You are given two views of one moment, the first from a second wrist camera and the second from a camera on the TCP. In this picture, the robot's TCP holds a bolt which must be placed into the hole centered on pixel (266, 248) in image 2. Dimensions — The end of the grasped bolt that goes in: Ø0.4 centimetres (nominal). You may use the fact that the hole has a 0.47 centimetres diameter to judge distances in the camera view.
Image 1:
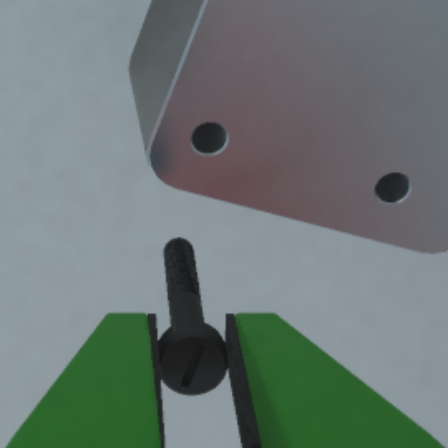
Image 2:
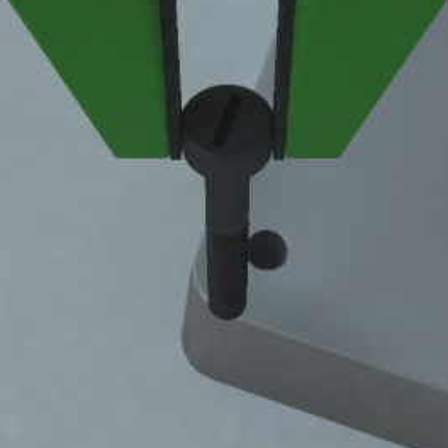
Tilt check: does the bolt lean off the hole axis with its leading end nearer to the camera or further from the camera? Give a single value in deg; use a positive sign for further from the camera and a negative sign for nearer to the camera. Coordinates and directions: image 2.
-8
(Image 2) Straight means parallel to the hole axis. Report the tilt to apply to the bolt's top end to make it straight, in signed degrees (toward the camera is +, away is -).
+8°
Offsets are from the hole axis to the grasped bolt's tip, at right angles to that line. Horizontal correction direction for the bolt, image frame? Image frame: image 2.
right
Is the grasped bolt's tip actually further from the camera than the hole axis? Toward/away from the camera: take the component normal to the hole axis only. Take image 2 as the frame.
no
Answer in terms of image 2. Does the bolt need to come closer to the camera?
No.
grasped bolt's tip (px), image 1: (178, 250)
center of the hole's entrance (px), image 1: (209, 139)
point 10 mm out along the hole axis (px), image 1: (220, 175)
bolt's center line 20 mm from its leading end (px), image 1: (186, 318)
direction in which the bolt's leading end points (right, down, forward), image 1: [0.00, -0.31, 0.95]
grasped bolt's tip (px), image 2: (227, 303)
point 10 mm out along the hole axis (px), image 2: (276, 216)
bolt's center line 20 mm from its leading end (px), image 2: (227, 197)
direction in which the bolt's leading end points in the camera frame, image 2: [0.00, 0.44, 0.90]
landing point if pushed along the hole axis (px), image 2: (219, 335)
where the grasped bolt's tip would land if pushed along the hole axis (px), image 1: (168, 206)
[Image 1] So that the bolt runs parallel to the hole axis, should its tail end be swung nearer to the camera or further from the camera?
further
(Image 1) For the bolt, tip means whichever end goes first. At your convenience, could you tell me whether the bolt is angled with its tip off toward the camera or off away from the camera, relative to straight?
Away
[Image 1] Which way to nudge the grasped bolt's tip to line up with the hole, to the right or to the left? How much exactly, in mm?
7.8 mm right
